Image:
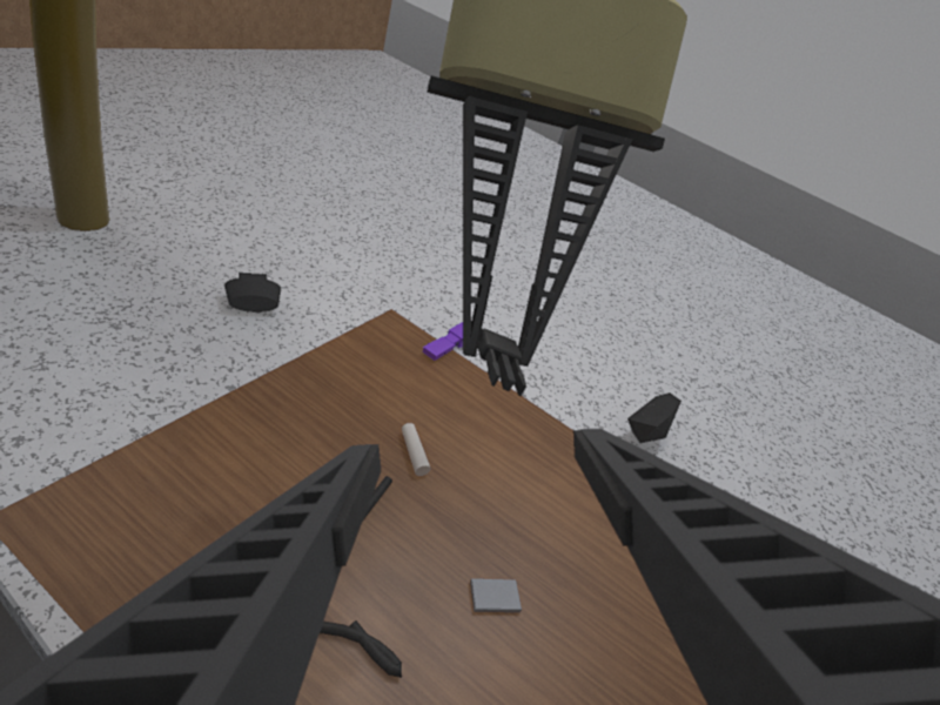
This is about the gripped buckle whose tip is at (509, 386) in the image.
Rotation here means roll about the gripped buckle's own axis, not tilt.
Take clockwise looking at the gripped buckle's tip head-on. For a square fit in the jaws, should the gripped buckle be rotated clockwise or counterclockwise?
Counterclockwise
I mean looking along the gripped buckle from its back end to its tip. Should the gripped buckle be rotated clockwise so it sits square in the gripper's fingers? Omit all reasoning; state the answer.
Yes
